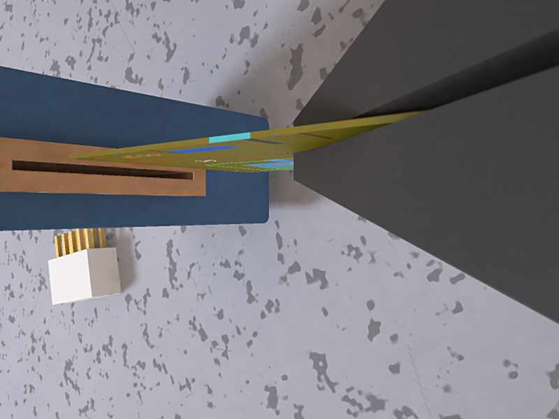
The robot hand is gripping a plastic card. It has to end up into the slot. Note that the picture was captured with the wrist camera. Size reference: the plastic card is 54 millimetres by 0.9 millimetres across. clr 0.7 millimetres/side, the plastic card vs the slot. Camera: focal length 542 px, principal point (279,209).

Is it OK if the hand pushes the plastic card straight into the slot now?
Yes. It's lined up and straight, so slide it straight in.
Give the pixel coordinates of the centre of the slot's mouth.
(116,171)
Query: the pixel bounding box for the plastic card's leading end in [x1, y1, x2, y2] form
[74, 155, 245, 172]
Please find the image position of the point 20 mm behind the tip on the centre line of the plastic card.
(229,160)
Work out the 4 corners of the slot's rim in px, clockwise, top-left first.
(13,159), (193,172), (193,179), (13,169)
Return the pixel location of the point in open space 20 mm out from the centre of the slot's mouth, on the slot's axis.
(161,167)
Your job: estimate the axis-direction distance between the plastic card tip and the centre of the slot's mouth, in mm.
24 mm
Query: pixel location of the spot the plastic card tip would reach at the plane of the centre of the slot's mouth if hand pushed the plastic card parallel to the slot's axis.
(115,169)
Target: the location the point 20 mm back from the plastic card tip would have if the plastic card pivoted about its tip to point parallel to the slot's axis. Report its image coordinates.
(229,160)
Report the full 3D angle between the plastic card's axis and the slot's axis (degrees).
0.2 degrees
